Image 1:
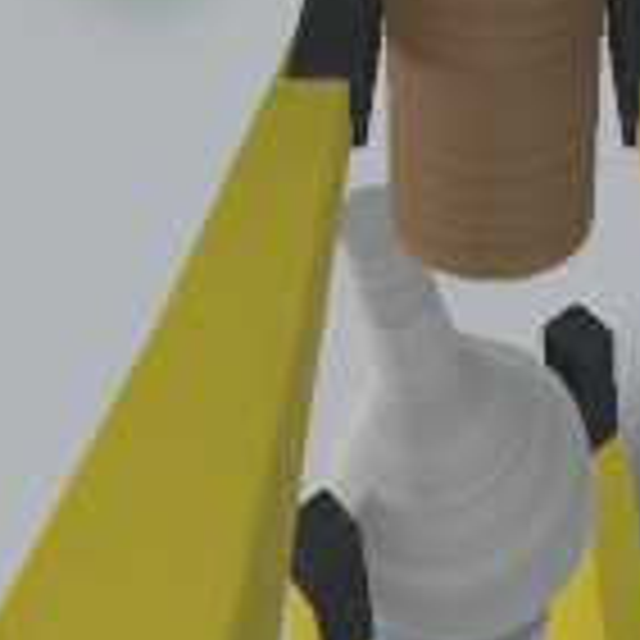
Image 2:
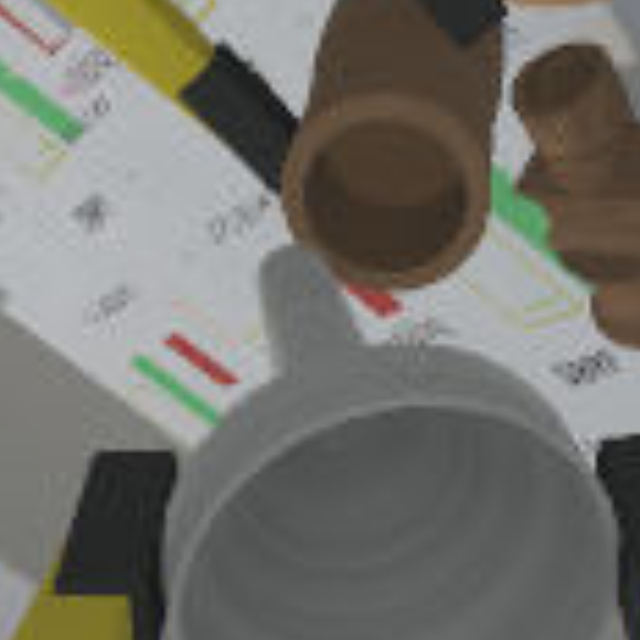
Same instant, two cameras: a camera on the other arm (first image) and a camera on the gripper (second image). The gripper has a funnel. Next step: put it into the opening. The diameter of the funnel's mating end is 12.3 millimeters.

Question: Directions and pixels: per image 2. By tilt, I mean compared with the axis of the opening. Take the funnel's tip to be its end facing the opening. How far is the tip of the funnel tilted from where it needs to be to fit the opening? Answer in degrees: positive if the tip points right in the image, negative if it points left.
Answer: -15°

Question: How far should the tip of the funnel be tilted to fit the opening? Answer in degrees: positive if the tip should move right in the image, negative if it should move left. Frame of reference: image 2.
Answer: +15°

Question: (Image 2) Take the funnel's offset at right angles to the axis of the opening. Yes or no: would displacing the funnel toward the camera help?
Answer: Yes

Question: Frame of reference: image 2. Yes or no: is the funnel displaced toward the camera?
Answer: No

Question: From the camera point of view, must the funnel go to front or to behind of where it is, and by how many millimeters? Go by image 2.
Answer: To front, 13.6 mm

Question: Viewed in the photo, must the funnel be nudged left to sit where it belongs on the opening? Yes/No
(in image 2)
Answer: No

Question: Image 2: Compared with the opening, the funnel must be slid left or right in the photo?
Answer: Right

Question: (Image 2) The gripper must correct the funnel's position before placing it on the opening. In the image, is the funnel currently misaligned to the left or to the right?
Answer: To the left
